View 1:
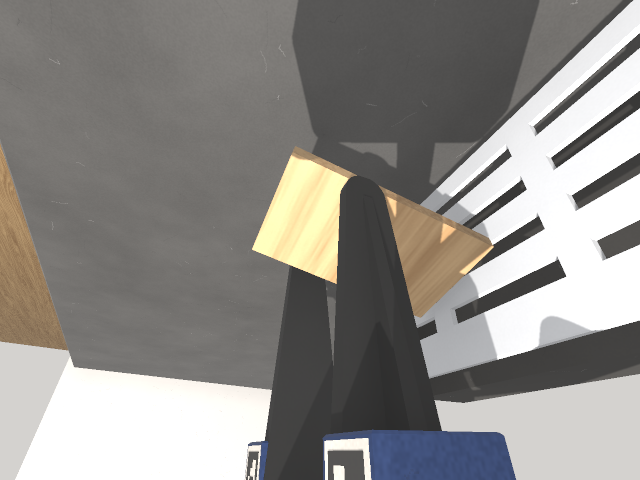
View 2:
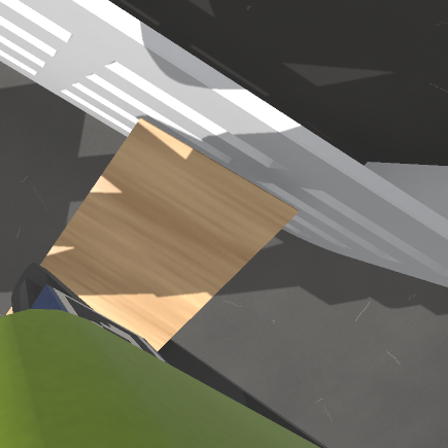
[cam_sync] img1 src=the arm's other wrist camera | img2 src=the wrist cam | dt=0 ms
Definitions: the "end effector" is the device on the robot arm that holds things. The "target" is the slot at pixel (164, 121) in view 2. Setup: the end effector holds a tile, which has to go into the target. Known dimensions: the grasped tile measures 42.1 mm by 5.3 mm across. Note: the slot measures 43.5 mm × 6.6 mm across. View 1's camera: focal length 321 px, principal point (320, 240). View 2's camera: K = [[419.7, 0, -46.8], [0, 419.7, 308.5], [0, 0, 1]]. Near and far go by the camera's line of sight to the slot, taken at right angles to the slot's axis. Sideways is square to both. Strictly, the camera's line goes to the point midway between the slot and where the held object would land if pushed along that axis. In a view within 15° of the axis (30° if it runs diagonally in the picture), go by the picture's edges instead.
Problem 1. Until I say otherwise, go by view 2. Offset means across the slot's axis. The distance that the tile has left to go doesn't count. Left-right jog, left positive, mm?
15.6 mm

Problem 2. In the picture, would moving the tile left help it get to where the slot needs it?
Yes

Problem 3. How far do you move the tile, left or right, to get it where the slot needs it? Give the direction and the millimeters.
15.6 mm left

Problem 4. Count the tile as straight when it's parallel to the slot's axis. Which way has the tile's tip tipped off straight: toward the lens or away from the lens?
Toward the lens, by 11.3°.

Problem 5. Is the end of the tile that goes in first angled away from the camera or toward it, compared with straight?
toward

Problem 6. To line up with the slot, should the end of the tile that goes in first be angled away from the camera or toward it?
away

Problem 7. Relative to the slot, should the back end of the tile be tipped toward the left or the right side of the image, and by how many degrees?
Toward the right side, 3.7 degrees

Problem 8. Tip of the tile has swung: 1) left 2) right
2
